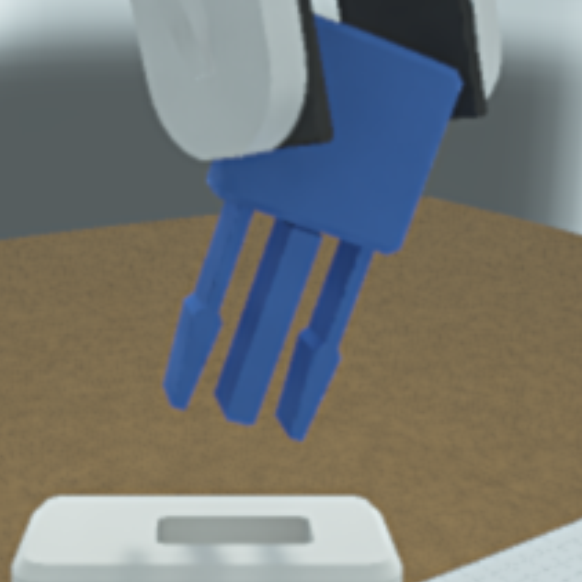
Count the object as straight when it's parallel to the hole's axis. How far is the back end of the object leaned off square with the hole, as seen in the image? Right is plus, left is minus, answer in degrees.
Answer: 18.5°
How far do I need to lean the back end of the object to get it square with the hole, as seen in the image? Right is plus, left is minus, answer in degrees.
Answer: -18.5°
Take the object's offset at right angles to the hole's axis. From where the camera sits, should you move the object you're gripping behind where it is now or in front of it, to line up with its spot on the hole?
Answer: In front
